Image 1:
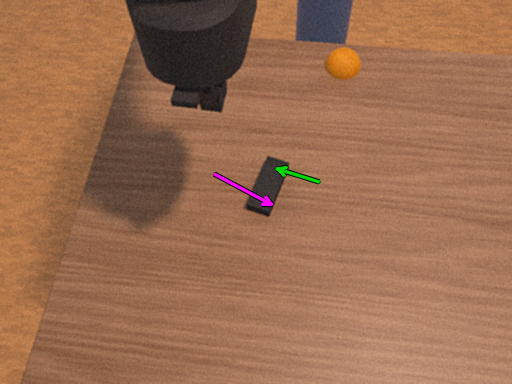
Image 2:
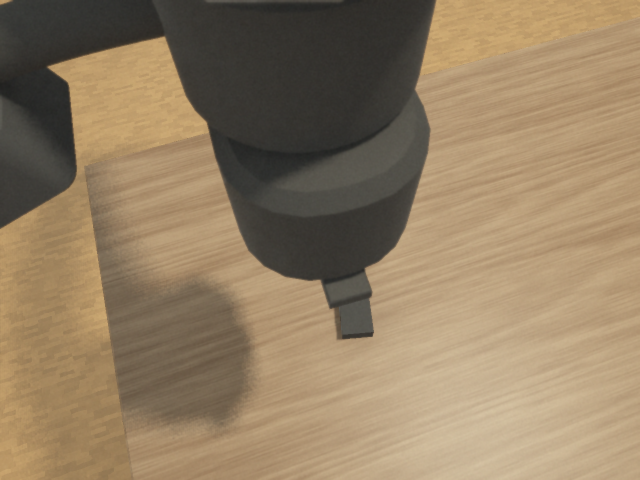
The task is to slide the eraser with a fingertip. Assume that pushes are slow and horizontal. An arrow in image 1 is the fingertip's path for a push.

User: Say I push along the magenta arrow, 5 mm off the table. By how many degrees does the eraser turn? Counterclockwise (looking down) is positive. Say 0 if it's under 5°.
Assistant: 33
